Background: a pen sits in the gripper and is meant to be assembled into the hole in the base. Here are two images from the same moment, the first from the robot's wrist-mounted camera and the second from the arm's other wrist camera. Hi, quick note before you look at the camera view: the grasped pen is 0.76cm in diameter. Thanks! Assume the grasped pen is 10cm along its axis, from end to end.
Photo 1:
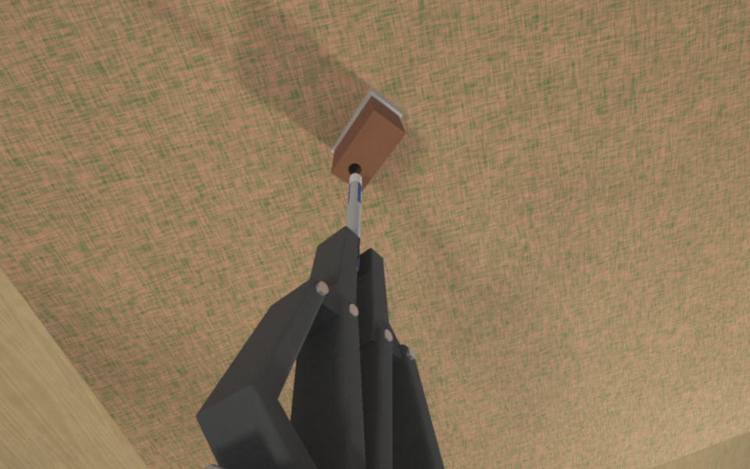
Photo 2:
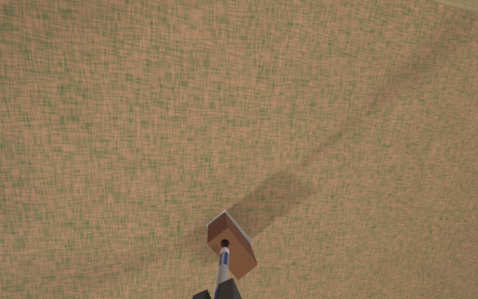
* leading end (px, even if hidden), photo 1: (355, 177)
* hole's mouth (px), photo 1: (354, 169)
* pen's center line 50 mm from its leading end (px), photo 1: (353, 224)
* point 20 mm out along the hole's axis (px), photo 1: (354, 181)
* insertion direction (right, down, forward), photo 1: [-0.04, -0.52, 0.86]
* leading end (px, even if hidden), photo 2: (225, 250)
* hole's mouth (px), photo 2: (224, 243)
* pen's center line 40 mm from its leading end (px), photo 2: (222, 273)
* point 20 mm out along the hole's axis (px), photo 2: (226, 253)
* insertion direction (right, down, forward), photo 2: [-0.12, -0.07, 0.99]
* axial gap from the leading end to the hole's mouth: 13.1 mm
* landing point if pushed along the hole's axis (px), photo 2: (224, 244)
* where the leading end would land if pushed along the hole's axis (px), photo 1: (355, 170)
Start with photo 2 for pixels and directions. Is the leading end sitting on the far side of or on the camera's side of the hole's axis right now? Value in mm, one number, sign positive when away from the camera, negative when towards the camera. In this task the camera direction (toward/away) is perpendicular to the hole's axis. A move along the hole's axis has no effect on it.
+0.5
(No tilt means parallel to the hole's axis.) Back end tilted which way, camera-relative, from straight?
Toward the camera.
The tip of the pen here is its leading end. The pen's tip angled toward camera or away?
away
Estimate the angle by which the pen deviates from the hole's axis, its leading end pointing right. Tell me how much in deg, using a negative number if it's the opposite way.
+6
